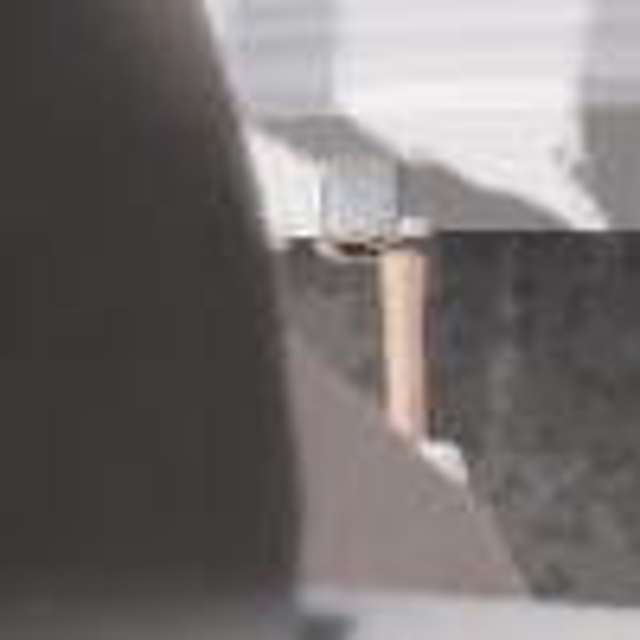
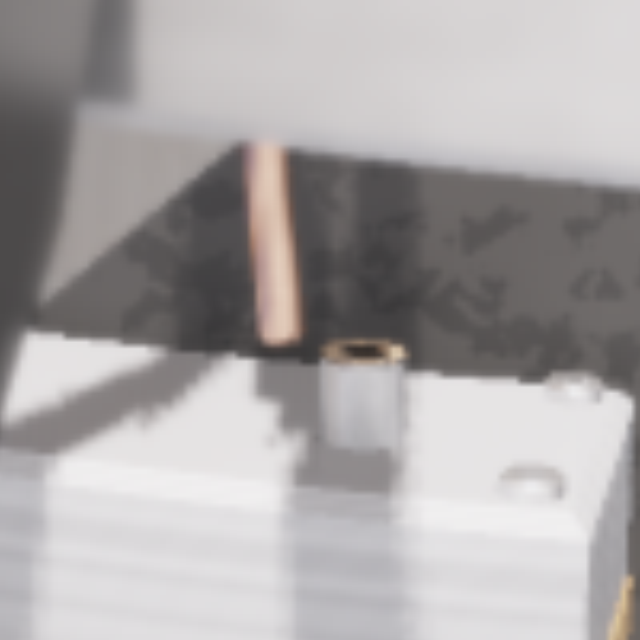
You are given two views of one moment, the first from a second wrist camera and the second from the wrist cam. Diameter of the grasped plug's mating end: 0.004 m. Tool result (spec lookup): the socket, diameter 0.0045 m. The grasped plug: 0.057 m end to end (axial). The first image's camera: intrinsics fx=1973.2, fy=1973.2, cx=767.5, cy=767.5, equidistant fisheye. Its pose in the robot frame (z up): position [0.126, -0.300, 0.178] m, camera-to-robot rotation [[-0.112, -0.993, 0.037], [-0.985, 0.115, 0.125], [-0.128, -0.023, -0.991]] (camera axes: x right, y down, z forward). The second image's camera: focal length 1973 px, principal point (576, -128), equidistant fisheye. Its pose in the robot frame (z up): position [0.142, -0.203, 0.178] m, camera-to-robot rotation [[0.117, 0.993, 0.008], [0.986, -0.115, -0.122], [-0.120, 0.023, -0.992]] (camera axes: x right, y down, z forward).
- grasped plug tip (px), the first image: (401, 253)
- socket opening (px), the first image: (356, 249)
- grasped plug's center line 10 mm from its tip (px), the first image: (407, 363)
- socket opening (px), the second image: (363, 352)
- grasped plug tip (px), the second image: (283, 340)
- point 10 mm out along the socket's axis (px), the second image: (366, 242)
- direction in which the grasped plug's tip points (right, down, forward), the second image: [0.08, 1.00, -0.01]
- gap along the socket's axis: 2 mm
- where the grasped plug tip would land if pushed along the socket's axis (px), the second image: (283, 360)
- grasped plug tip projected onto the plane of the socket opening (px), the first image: (402, 233)

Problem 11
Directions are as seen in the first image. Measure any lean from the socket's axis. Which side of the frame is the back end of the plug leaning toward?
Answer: Right

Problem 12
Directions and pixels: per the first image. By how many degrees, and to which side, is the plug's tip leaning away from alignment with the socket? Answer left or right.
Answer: 7 degrees, left

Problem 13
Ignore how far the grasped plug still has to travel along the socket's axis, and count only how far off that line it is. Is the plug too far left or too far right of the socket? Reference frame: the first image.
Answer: right

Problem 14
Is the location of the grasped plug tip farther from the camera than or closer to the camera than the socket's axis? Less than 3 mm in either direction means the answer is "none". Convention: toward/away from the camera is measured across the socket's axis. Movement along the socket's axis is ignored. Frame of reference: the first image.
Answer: closer

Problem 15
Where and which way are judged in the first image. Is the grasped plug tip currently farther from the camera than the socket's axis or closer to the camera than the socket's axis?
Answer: closer
